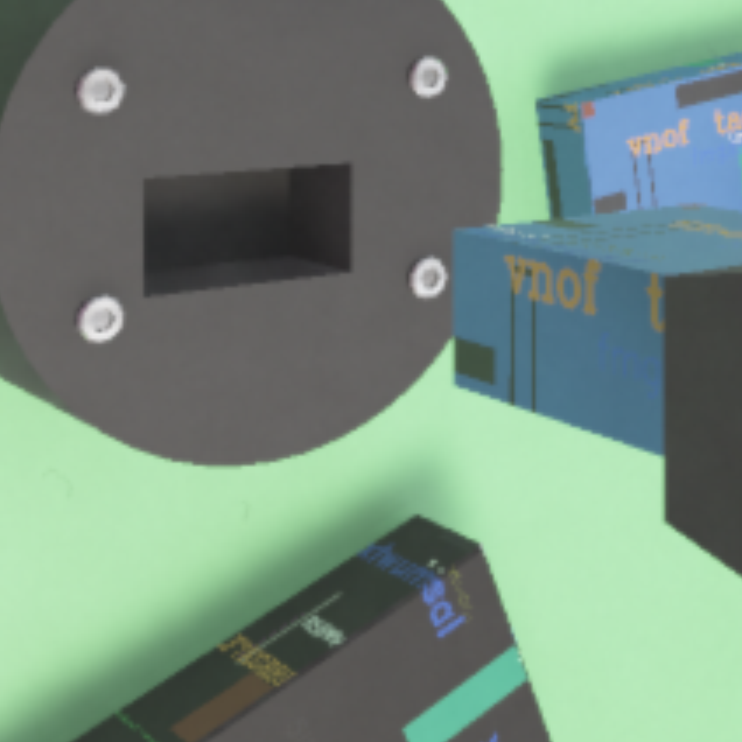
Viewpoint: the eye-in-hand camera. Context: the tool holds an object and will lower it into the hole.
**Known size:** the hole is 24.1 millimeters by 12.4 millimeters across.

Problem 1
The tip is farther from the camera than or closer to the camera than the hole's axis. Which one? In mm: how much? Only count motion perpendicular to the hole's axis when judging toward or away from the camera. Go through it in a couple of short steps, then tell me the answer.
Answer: Tip at [578, 289], hole at [252, 227]
Gap along the axis ≈ 64.1 mm
Pushed straight in, it lands at [235, 209]
Its miss has a component of 21.6 px closer to the camera
Scale that way ≈ 8.56 px/mm
Offset = 21.6 / 8.56 = 2.5 mm
So: 2.5 mm closer
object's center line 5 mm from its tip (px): [616, 298]
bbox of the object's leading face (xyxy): [452, 203, 692, 385]
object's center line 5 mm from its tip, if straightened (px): [616, 298]
